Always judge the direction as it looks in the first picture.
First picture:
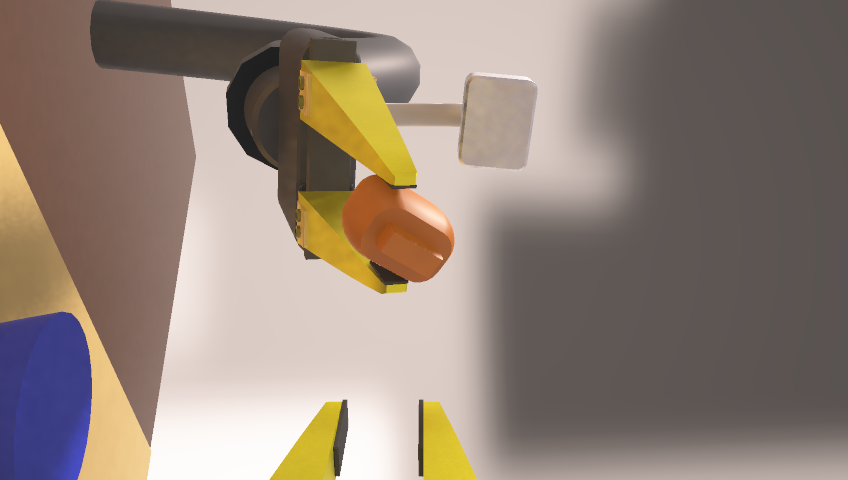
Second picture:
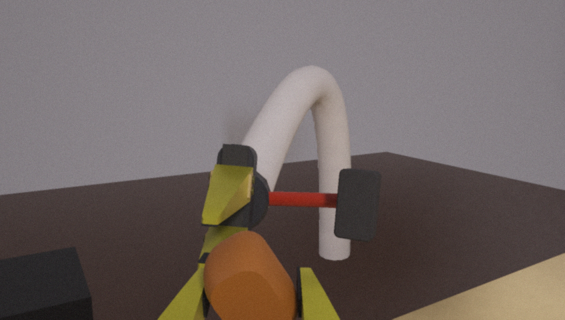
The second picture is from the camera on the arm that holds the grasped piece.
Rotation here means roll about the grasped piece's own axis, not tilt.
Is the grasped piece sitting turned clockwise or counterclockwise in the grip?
Clockwise
